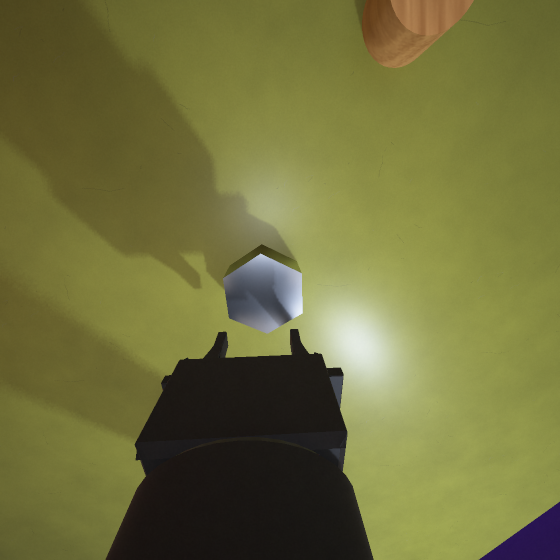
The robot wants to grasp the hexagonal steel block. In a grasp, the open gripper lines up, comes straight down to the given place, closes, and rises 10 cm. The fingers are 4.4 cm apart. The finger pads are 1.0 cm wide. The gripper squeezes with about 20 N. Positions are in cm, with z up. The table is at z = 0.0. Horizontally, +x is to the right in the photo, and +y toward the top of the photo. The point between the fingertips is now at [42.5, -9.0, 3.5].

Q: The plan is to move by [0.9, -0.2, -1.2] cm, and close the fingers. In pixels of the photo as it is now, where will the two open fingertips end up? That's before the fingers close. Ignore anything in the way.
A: [242, 330] and [300, 328]

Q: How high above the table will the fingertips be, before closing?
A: 2.3 cm

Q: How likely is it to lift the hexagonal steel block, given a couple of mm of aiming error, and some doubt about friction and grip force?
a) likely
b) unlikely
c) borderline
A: b

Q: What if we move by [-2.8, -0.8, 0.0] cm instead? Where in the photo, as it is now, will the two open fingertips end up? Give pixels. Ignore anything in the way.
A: [188, 349] and [250, 346]
